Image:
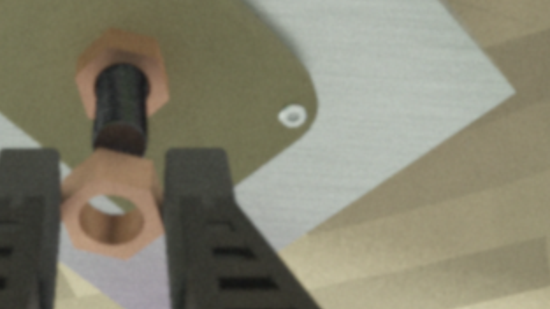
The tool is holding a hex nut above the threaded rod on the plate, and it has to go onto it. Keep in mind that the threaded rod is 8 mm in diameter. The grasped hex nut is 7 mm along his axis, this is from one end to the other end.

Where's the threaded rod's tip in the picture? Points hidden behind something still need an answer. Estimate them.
(119, 145)
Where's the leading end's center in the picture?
(115, 189)
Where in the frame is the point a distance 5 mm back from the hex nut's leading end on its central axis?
(112, 212)
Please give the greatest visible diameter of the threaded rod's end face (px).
56 px
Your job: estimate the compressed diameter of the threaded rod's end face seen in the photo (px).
46 px
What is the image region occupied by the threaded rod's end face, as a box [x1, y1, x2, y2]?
[91, 122, 147, 168]
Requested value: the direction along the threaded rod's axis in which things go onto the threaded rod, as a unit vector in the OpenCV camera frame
[0.03, -0.59, 0.81]
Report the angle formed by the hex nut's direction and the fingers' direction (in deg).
5.2 degrees
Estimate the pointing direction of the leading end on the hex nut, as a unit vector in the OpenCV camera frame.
[0.08, -0.61, 0.79]
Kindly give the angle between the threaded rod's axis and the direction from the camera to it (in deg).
33.8 degrees
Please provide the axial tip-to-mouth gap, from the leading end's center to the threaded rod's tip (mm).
1.7 mm
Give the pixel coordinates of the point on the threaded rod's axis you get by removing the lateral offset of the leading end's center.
(119, 152)
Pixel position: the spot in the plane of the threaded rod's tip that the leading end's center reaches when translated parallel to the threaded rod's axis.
(115, 182)
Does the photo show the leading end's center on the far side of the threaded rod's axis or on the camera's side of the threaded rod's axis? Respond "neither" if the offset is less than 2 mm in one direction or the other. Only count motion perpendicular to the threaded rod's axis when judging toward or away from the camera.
far side
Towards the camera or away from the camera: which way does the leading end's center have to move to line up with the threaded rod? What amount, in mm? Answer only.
towards, 6.2 mm
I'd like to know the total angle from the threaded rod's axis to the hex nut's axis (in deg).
3.2 degrees
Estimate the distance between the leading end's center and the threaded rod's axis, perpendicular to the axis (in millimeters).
6.2 mm
